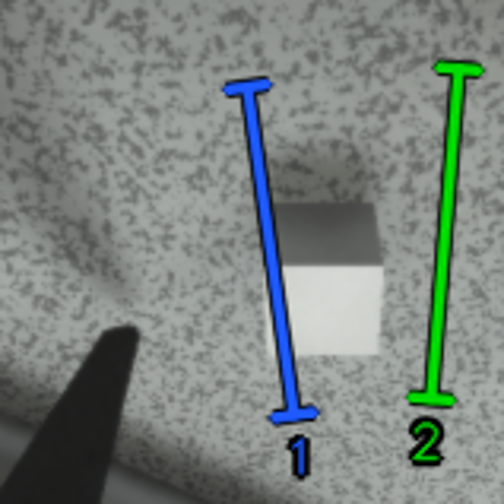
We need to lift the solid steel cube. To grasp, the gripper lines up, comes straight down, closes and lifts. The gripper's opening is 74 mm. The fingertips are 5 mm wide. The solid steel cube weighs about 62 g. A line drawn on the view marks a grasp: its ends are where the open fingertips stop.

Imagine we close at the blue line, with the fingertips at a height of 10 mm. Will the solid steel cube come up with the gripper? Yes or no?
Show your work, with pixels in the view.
Open fingertips: (247, 87) and (294, 415)
Way in: clear.
The fingers overlap it by 10 mm from their tips.
Width at the pads: 19 mm
Once gripped, the pads press on it head-on.
Weight: about 62 g
Center of mass: (321, 278), 9 mm horizontally from the middle of where it's gripped
The pads can hold that.
Answer: Yes
